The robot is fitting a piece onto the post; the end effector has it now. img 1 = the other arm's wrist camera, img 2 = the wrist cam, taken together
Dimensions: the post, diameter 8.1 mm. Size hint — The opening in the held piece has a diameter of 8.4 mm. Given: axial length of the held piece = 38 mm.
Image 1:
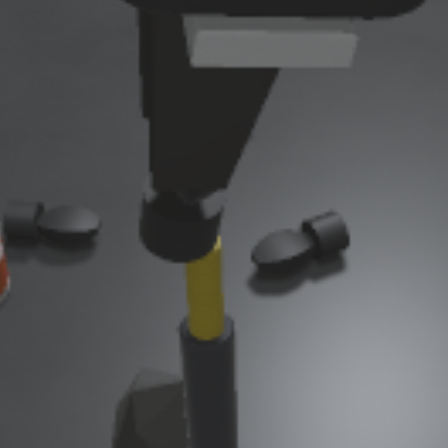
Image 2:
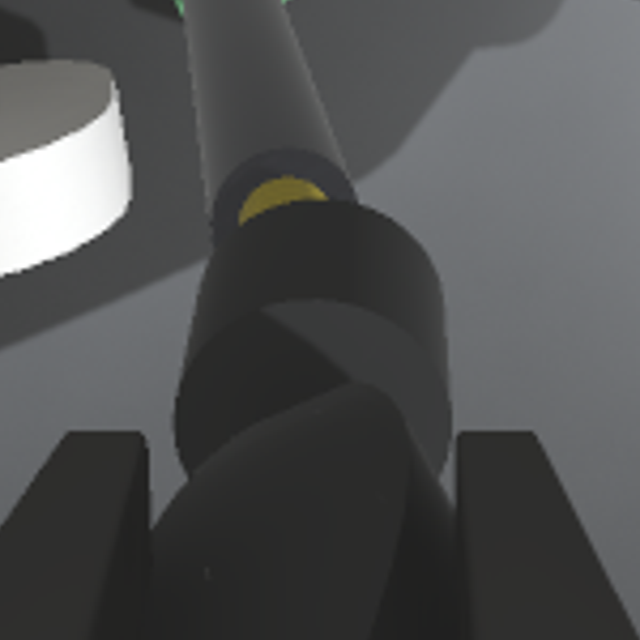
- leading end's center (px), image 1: [178, 233]
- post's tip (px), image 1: [202, 241]
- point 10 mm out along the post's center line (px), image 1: [200, 206]
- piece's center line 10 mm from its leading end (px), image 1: [182, 201]
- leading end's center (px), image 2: [320, 310]
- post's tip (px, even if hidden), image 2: [319, 360]
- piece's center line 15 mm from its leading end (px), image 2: [311, 447]
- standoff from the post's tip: 3.4 mm
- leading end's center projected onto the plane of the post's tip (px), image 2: [315, 290]
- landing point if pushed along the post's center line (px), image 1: [179, 245]
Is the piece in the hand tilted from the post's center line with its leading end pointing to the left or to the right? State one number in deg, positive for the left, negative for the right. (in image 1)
8.3
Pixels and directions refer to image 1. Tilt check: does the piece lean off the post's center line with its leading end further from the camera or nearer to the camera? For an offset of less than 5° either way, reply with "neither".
further
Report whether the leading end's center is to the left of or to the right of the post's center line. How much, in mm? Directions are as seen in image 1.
5.0 mm left
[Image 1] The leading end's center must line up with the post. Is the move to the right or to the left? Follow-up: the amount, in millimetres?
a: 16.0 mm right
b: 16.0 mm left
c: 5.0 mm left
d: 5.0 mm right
d
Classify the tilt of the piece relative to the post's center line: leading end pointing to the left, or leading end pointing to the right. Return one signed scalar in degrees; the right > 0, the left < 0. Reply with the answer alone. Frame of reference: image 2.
10.0
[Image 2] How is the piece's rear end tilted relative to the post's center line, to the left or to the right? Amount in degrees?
10.0° left
